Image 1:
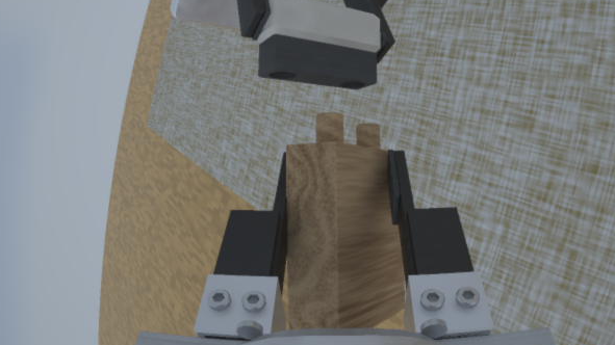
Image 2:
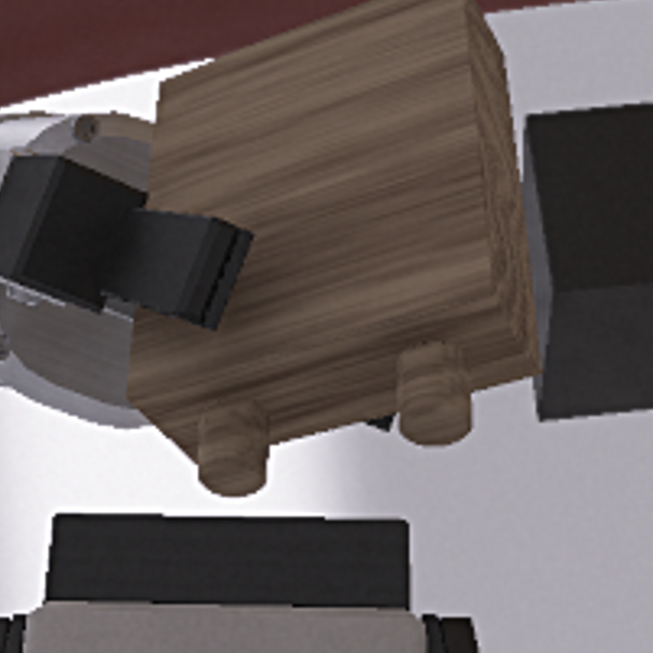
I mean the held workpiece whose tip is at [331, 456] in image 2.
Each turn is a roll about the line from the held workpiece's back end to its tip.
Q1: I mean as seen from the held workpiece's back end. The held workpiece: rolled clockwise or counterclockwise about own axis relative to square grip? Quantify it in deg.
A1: counterclockwise, 29 degrees
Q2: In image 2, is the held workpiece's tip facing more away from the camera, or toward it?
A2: toward
